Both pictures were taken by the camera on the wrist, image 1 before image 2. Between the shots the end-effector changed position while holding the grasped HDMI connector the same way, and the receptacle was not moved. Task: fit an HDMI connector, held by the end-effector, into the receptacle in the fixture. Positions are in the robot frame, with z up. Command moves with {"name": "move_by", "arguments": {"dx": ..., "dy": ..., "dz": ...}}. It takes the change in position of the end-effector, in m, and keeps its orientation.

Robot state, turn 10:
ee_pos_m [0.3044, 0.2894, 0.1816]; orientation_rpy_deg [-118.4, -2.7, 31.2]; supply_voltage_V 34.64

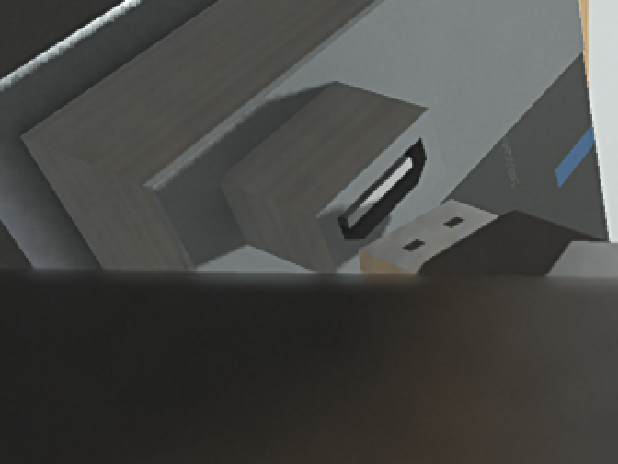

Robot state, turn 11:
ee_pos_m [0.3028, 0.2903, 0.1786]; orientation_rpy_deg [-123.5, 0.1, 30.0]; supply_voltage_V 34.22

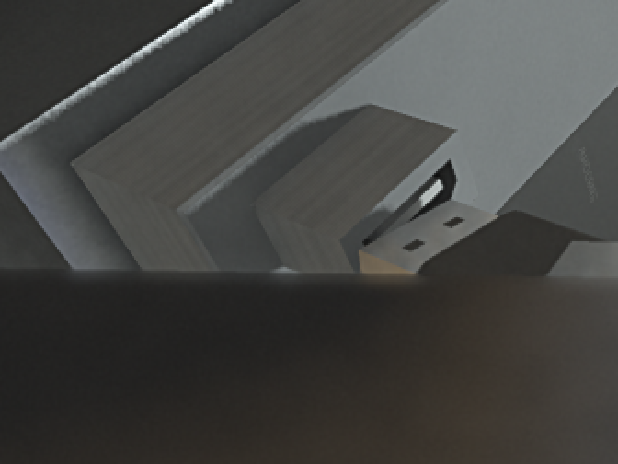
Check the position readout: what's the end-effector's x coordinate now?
0.3028 m

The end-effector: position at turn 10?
[0.3044, 0.2894, 0.1816]
